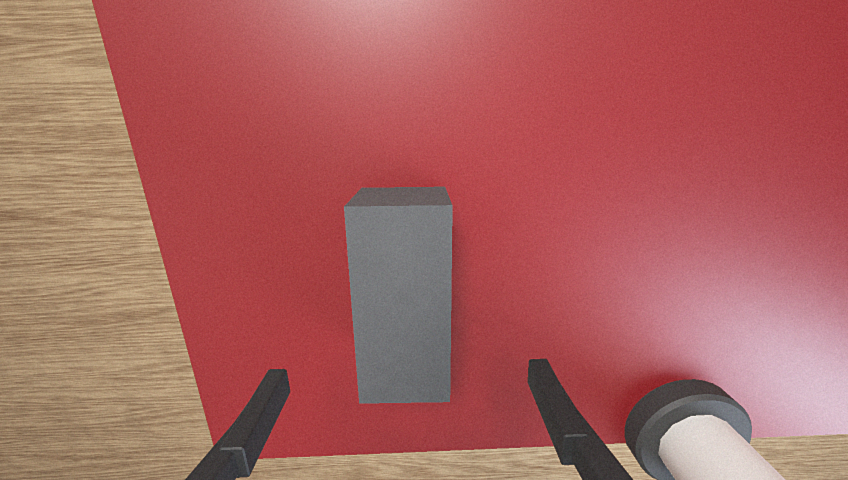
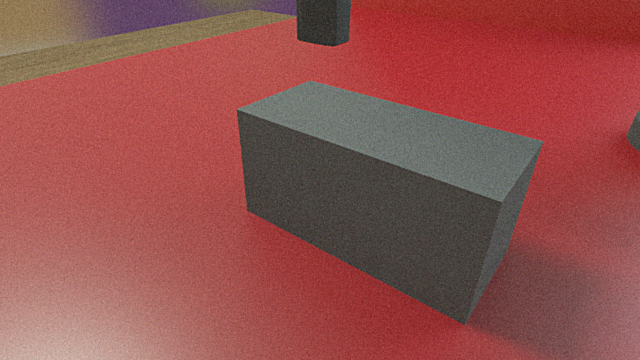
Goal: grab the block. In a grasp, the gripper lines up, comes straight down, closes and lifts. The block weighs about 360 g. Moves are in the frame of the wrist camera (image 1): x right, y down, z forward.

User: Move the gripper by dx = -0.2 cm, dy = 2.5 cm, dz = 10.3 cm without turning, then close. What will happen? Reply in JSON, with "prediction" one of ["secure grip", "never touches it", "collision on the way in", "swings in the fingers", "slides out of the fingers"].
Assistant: {"prediction": "secure grip"}
